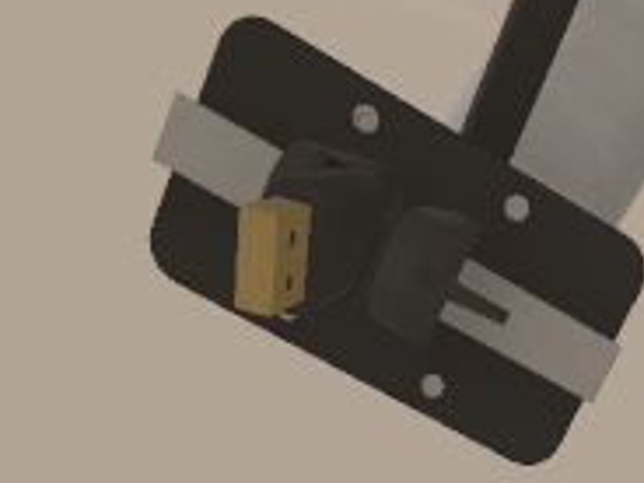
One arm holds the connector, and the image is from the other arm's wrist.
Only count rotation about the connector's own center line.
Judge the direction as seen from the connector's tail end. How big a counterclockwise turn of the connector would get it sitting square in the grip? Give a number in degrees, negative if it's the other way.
+14
